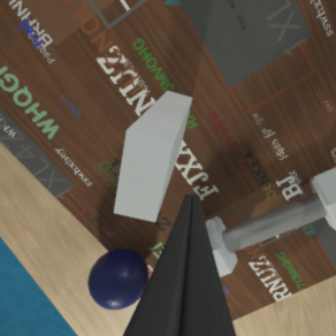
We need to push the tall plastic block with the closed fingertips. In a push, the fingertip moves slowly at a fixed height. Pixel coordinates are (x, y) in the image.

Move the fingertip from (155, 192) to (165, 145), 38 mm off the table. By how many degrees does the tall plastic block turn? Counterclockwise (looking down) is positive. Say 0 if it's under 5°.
0
